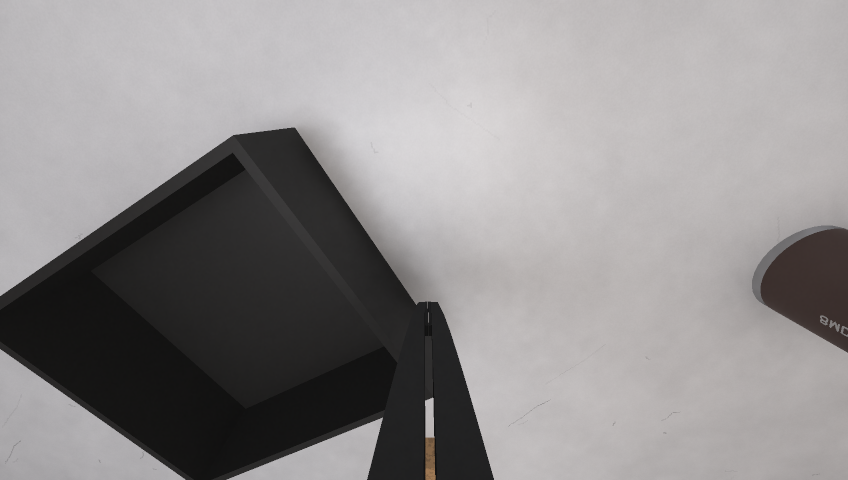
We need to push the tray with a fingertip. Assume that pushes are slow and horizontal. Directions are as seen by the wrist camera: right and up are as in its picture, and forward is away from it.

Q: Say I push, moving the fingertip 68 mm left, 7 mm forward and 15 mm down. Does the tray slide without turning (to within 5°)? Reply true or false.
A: true
